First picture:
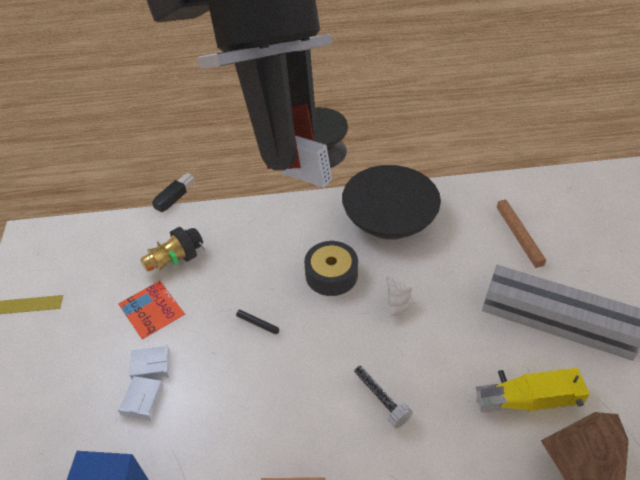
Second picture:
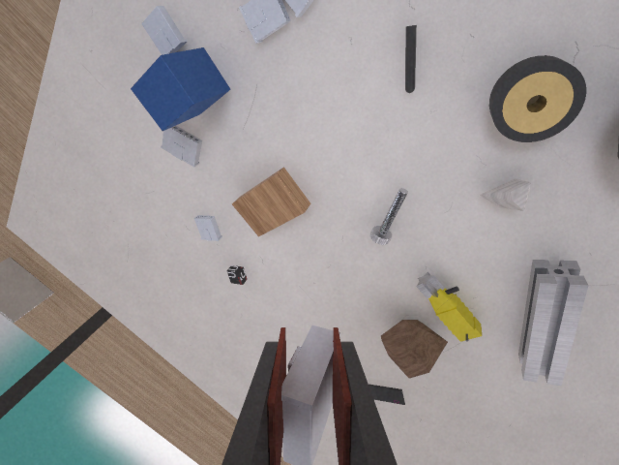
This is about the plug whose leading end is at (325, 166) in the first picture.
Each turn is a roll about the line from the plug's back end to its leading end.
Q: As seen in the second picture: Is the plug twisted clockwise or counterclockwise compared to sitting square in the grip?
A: Clockwise

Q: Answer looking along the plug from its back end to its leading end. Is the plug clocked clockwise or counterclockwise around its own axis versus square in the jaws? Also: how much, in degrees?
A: Clockwise, 20 degrees
